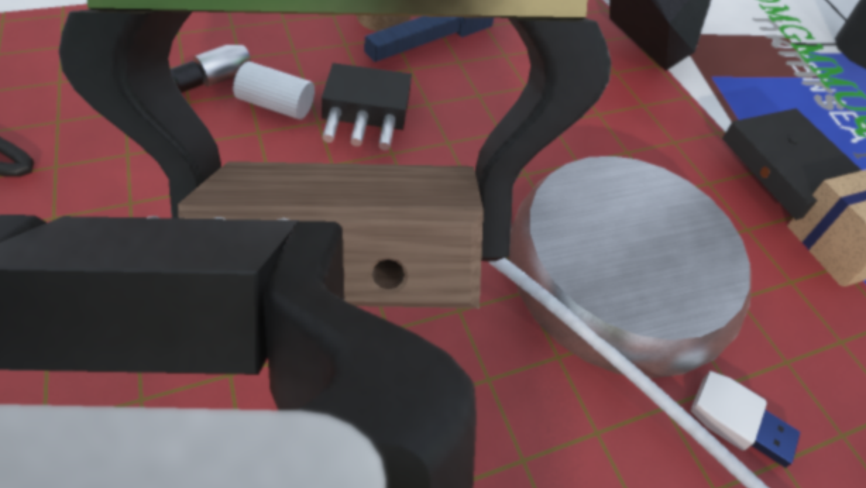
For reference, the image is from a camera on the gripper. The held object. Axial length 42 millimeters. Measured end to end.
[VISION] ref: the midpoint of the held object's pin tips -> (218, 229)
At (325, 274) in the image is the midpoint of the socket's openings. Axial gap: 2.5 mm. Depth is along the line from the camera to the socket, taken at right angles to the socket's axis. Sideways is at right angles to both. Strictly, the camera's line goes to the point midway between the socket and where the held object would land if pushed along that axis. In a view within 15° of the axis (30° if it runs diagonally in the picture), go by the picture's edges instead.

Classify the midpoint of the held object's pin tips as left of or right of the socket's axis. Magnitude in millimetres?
Left, 21.5 mm

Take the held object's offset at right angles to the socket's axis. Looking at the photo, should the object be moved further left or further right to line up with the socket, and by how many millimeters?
Further right, 21.5 mm

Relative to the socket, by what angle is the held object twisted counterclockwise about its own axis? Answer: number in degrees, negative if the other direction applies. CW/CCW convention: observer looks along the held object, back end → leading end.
0

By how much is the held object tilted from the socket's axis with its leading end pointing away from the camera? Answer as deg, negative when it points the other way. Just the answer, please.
6

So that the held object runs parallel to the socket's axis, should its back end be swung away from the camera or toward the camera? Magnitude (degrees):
Away, 6°
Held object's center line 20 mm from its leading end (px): (176, 263)
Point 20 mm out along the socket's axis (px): (305, 328)
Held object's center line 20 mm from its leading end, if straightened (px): (176, 277)
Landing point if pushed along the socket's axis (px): (223, 224)
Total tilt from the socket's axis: 6°
